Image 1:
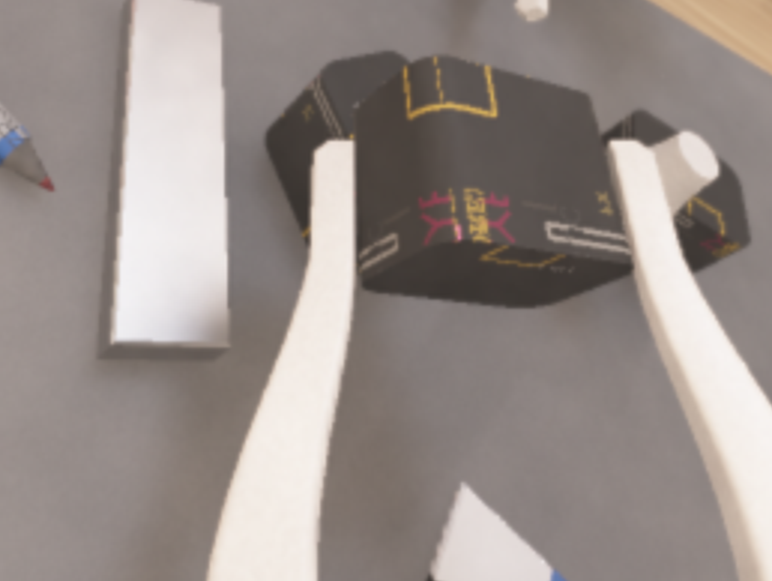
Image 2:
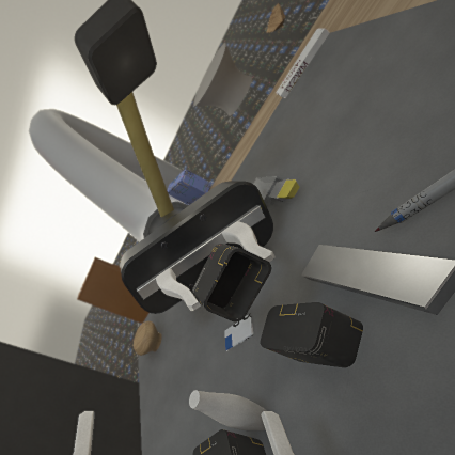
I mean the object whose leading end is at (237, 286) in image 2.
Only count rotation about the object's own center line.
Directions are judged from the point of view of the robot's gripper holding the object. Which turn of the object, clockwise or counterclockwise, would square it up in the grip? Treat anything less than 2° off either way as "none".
counterclockwise

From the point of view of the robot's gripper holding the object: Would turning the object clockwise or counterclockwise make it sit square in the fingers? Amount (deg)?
31° counterclockwise

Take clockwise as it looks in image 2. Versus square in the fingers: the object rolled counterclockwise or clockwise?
counterclockwise
